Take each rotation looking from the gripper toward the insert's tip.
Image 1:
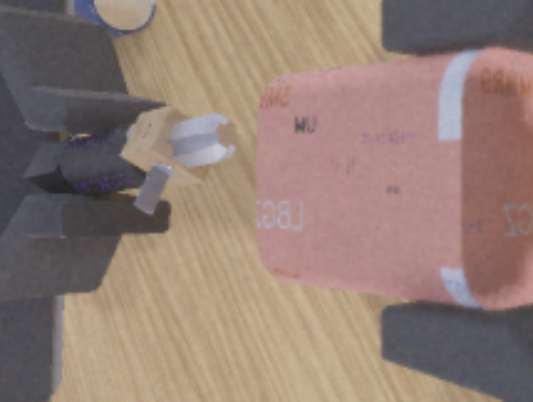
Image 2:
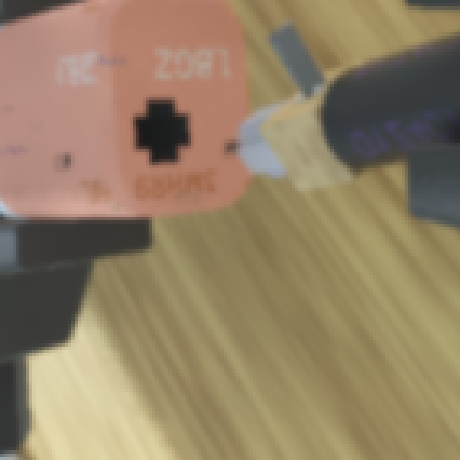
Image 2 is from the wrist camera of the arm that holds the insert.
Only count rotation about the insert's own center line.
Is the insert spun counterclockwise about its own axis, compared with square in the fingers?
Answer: Yes
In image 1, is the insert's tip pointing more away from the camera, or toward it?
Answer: Toward
